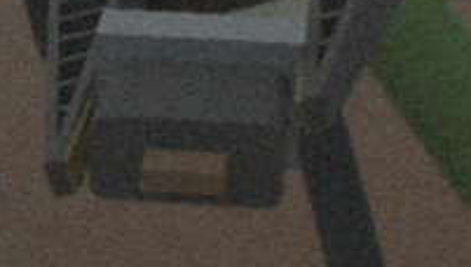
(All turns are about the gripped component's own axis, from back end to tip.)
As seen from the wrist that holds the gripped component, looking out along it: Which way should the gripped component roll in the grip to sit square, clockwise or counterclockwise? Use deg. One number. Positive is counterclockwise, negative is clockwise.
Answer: -19
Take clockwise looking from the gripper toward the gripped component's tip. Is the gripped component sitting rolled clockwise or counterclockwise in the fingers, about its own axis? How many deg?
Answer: 19° counterclockwise
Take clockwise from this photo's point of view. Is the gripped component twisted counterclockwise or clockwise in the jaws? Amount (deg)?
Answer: 19° clockwise
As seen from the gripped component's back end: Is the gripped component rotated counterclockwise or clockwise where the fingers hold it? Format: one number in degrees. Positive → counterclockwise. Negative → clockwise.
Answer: 19
